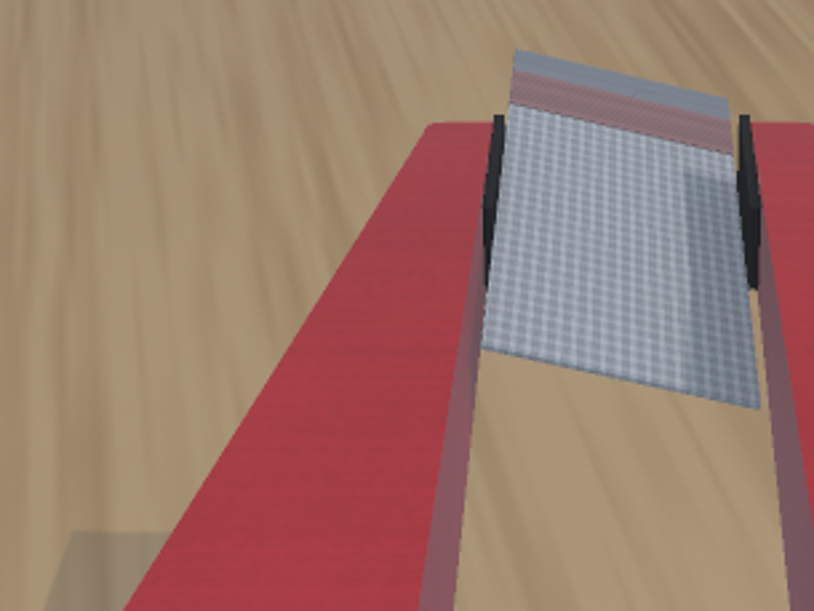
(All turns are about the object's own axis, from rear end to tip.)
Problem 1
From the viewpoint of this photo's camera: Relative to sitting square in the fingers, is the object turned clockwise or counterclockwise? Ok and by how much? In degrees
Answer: 15° clockwise

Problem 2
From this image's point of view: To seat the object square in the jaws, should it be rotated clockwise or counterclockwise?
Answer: Counterclockwise

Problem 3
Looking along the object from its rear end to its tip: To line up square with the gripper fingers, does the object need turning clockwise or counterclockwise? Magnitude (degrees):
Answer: 15° counterclockwise

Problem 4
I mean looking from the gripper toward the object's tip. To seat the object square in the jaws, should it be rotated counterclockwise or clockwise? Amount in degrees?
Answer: 15° counterclockwise
